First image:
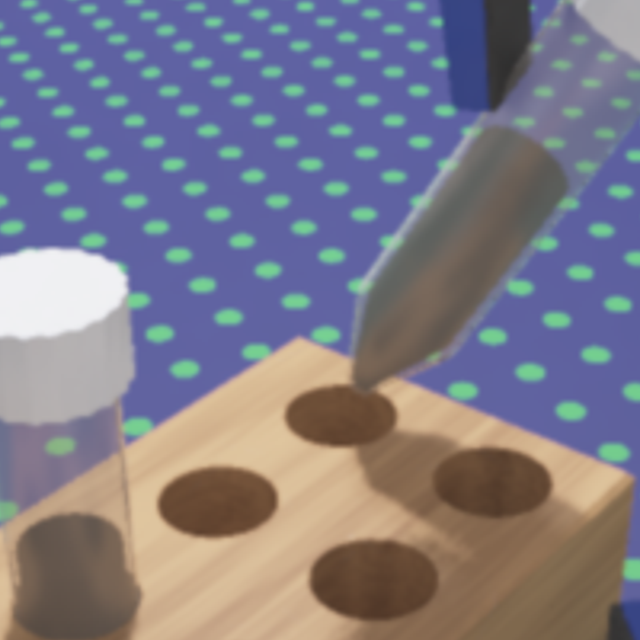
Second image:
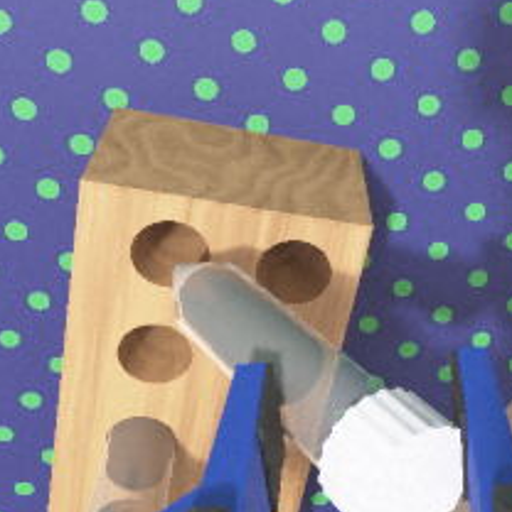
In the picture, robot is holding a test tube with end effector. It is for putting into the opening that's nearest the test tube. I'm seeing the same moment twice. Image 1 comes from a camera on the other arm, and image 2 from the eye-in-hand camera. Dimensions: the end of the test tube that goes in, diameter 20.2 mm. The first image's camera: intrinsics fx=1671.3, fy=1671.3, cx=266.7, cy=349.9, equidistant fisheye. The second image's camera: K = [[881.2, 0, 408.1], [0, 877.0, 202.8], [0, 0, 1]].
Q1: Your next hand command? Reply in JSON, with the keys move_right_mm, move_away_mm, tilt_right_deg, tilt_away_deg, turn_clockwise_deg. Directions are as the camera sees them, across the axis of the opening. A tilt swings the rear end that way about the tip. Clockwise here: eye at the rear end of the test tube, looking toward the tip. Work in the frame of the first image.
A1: {"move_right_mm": -3.3, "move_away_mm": 2.2, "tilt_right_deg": -29, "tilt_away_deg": 11, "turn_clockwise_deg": 0}
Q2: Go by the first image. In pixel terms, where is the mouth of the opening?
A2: (341, 415)
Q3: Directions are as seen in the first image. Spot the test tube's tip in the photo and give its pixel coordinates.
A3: (358, 384)
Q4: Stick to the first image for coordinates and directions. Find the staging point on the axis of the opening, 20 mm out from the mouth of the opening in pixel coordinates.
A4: (340, 321)
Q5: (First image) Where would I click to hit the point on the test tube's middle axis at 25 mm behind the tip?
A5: (428, 291)
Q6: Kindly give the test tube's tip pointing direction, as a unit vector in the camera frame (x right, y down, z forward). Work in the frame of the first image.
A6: [-0.44, 0.65, 0.62]
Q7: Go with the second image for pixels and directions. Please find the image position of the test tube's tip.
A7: (182, 271)
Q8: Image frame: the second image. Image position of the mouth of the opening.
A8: (170, 254)
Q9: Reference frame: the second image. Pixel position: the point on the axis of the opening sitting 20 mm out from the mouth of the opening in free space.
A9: (160, 295)
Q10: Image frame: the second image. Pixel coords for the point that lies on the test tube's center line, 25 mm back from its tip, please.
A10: (225, 311)
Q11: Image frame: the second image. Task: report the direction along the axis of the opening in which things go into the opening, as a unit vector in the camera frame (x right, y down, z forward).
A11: [-0.12, -0.46, 0.88]
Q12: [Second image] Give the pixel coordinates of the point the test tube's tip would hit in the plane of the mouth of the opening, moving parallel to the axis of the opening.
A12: (185, 256)
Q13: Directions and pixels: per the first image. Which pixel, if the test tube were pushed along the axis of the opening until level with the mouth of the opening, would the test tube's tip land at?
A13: (359, 421)
